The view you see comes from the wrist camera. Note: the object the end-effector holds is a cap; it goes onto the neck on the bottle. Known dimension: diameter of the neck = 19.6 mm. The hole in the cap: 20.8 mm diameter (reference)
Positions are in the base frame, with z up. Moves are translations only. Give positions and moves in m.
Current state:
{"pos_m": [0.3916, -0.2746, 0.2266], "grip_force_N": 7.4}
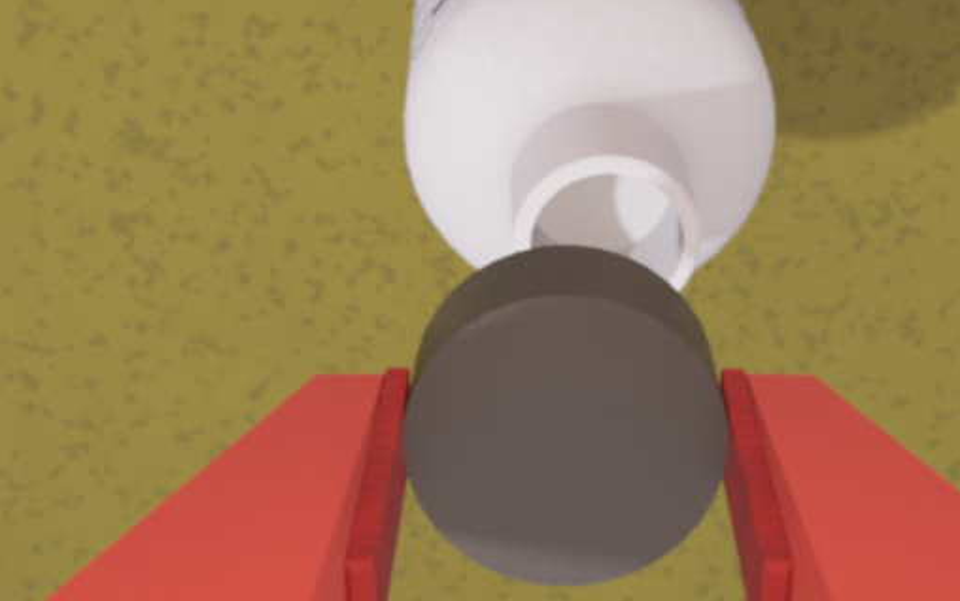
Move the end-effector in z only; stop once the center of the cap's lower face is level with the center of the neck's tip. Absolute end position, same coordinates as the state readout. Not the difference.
[0.3916, -0.2746, 0.1886]
